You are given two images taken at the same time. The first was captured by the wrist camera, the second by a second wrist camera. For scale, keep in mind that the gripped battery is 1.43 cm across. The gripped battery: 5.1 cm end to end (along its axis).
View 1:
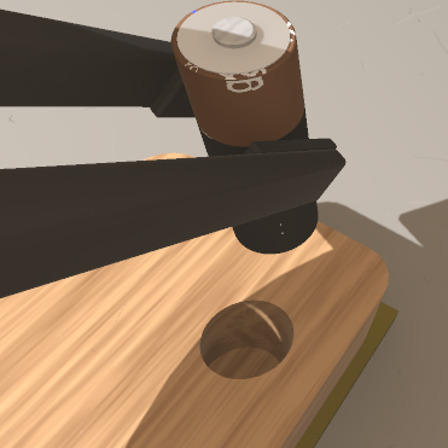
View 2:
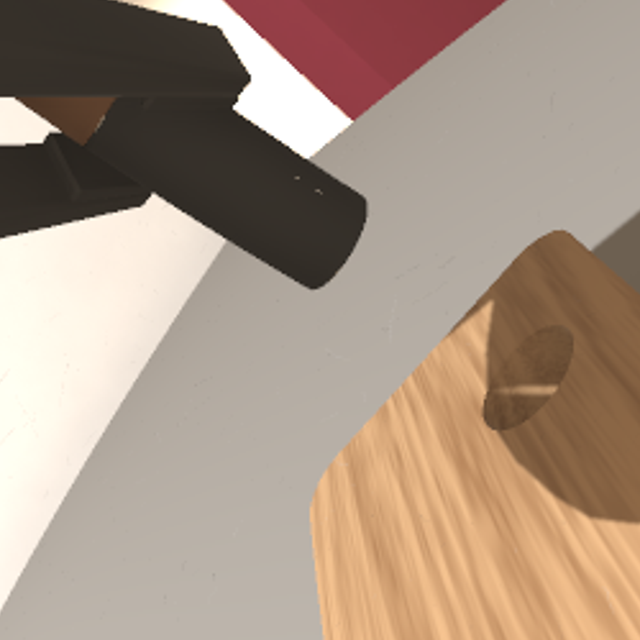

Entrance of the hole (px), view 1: (248, 338)
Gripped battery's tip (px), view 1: (276, 220)
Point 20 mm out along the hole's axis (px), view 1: (254, 293)
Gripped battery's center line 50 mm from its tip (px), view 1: (235, 36)
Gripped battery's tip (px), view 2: (337, 243)
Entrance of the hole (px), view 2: (526, 376)
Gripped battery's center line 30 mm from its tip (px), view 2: (145, 118)
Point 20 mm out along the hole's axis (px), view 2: (412, 286)
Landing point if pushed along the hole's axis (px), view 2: (490, 366)
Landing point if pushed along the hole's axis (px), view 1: (265, 290)
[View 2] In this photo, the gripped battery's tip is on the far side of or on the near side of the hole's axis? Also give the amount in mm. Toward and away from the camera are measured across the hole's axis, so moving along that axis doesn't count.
Far side, 11 mm
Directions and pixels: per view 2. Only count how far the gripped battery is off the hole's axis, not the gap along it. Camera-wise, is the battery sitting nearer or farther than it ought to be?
farther
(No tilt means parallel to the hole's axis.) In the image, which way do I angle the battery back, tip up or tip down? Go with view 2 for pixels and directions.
Tip down
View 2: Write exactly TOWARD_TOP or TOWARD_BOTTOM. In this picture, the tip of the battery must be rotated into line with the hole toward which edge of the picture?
TOWARD_BOTTOM
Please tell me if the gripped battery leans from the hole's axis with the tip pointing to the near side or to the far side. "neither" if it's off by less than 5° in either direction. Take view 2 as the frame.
Far side
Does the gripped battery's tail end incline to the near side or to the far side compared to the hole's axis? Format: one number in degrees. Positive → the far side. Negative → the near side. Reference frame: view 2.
-7
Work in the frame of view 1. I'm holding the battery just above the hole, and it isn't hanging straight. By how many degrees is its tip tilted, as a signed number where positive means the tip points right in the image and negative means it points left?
10°
